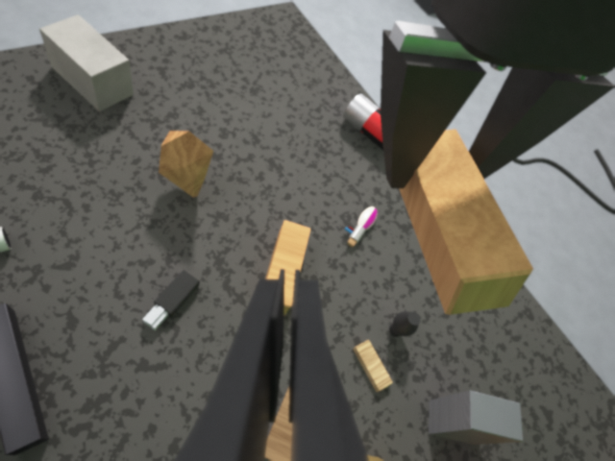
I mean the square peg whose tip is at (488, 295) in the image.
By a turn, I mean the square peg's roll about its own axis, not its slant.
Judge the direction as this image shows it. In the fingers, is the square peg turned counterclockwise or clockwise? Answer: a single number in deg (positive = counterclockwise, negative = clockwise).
16
